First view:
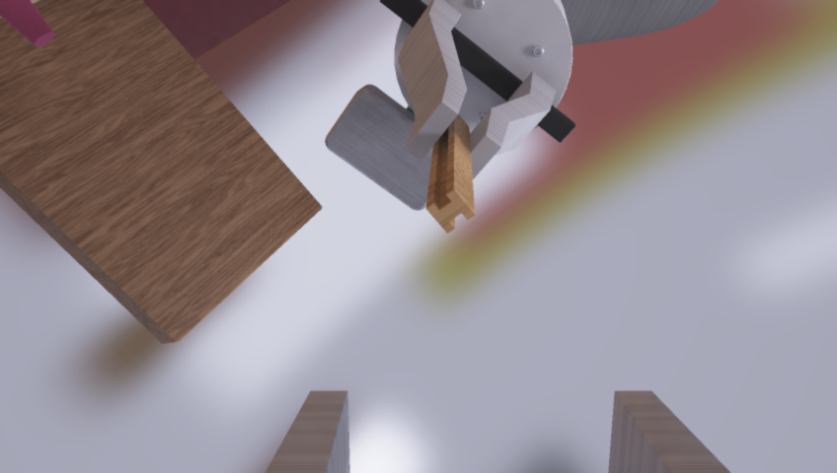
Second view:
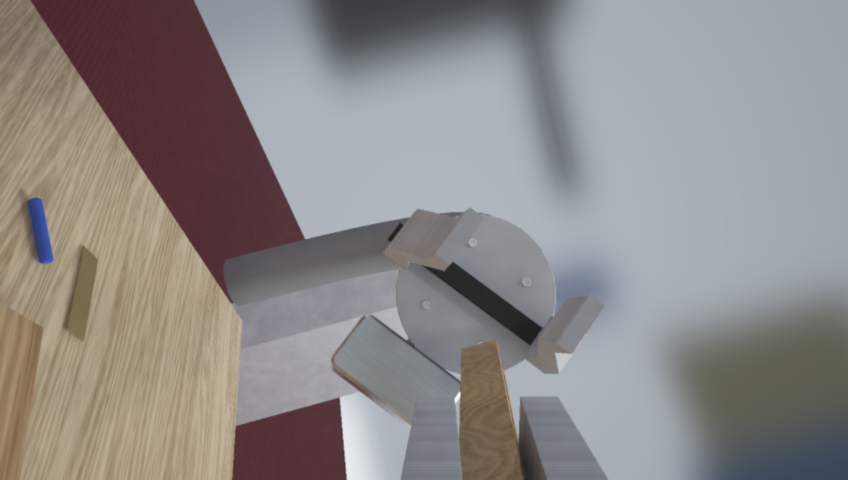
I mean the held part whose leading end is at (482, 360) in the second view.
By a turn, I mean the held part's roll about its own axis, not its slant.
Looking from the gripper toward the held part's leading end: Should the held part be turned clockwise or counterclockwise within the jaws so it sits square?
Clockwise
